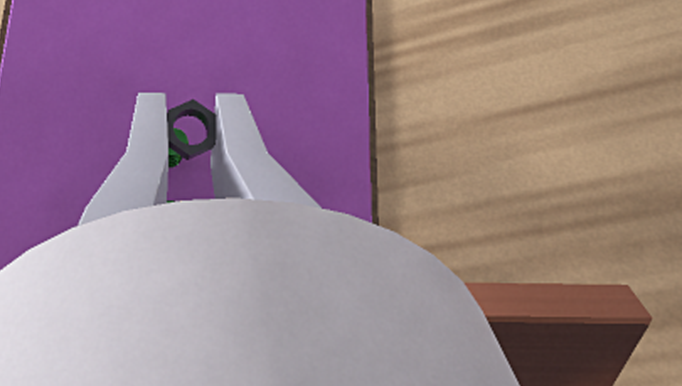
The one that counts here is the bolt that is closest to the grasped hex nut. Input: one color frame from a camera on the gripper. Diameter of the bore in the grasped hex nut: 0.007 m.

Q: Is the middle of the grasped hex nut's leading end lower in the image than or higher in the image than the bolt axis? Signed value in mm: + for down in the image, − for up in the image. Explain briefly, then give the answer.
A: Leading end at [188, 132], bolt at [174, 141]
Gap along the axis ≈ 10.0 mm
Pushed straight on, it lands at [185, 141]
Its miss has a component of 0.1 px down in the image
Scale that way ≈ 4.71 px/mm
Offset = 0.1 / 4.71 = 0.0 mm
So: 0.0
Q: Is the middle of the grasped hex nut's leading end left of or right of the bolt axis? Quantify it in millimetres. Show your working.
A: Leading end at [188, 132], bolt at [174, 141]
Gap along the axis ≈ 10.0 mm
Pushed straight on, it lands at [185, 141]
Its miss has a component of 10.4 px right
Scale that way ≈ 4.69 px/mm
Offset = 10.4 / 4.69 = 2.2 mm
So: Right, 2.2 mm
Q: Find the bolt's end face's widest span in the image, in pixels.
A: 27 px
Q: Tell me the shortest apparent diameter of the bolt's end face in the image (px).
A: 27 px
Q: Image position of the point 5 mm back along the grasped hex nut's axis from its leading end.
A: [191, 126]
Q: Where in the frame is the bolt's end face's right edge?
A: [188, 141]
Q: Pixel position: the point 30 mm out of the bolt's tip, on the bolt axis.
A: [185, 111]
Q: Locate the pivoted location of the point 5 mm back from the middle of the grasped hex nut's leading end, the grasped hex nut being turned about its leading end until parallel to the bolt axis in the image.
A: [190, 128]
